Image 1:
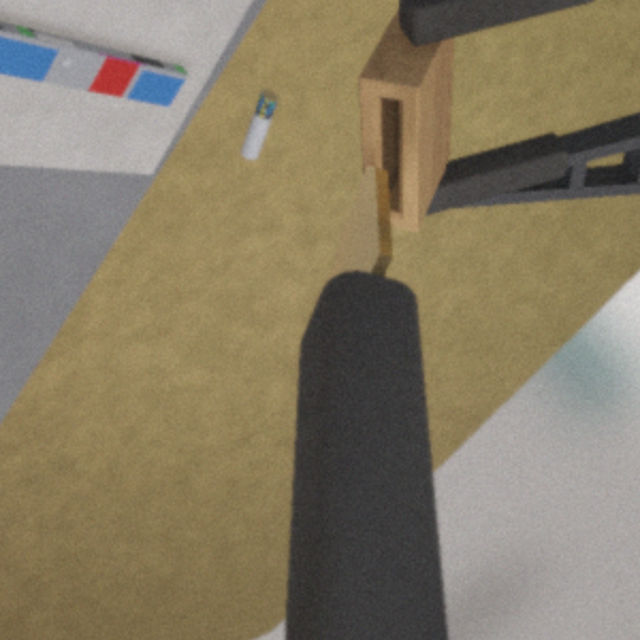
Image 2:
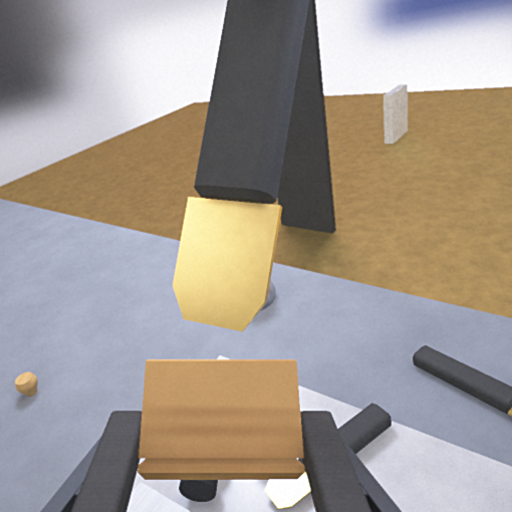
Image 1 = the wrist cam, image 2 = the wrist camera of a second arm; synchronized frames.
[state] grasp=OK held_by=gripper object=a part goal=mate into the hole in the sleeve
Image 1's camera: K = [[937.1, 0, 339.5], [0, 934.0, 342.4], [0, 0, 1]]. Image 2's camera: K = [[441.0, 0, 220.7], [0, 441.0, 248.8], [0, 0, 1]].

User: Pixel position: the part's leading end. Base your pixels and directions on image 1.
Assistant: (355, 203)
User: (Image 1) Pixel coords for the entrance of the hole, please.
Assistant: (389, 161)
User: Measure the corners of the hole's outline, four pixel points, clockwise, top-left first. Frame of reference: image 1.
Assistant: (378, 100), (397, 103), (398, 216), (381, 212)
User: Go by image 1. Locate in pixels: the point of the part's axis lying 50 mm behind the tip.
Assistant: (358, 403)
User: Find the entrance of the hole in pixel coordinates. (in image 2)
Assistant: (221, 363)
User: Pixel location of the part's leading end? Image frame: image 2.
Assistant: (212, 325)
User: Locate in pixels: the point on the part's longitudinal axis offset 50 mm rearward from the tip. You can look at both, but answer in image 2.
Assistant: (245, 133)
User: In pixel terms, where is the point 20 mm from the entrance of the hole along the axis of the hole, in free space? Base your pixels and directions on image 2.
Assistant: (221, 283)
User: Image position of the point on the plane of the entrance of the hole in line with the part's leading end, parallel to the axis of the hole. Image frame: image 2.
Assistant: (212, 366)
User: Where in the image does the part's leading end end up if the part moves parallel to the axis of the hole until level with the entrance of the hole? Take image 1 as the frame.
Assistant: (373, 167)
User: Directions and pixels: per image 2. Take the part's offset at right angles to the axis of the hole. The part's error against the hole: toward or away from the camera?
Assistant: Away
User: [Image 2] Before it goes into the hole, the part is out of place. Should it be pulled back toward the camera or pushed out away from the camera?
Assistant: Pulled back
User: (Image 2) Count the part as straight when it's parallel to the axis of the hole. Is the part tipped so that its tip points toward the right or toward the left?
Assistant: Its tip points toward the left.
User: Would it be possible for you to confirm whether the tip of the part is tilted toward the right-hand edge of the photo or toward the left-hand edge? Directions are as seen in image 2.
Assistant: It is tilted toward the left-hand edge.
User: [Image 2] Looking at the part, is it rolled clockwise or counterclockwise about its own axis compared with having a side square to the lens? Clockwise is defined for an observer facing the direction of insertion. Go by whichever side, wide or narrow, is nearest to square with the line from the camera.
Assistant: clockwise
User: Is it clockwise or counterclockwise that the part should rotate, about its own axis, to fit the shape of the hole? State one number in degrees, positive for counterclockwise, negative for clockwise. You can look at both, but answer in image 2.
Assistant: 20
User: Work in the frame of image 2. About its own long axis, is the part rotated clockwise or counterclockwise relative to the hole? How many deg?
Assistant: clockwise, 20°
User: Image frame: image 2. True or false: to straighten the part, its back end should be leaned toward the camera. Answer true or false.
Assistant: false
